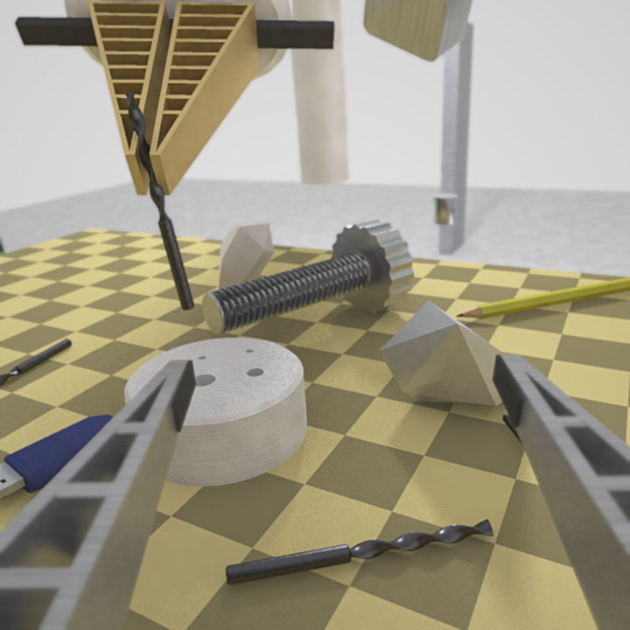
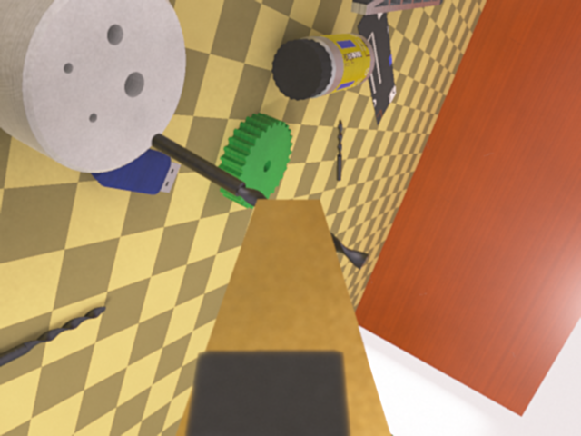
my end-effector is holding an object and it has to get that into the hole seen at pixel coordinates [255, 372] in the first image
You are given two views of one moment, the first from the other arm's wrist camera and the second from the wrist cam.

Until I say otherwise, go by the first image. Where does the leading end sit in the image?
(188, 308)
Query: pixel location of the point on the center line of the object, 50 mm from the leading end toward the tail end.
(148, 162)
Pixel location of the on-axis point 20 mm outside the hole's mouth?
(249, 318)
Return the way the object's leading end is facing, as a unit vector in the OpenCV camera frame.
[0.16, 0.91, 0.38]
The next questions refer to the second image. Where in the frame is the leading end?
(155, 139)
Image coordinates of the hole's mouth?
(115, 34)
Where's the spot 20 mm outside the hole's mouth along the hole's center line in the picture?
(166, 55)
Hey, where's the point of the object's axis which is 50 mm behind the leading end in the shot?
(297, 223)
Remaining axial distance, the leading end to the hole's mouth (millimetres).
21.3 mm
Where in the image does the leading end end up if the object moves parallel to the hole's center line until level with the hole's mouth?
(104, 114)
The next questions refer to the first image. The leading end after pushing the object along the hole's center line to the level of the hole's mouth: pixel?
(196, 363)
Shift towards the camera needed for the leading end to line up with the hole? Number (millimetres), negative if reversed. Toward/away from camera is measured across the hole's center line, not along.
+13.7
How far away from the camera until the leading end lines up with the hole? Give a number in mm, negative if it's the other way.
-13.7
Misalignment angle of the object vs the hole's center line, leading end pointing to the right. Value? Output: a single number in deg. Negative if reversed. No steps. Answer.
+6
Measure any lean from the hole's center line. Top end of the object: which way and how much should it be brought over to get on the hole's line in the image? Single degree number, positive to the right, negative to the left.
6°
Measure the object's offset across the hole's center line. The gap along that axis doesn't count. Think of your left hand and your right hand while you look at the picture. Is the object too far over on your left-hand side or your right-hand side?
It's too far over on the left-hand side.
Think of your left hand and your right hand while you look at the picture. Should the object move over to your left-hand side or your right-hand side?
It should move over to the right-hand side.
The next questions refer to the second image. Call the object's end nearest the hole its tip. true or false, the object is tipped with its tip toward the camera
true
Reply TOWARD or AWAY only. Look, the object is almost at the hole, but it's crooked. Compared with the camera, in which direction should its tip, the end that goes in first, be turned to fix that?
AWAY
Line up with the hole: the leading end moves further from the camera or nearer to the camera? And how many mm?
nearer, 7.1 mm
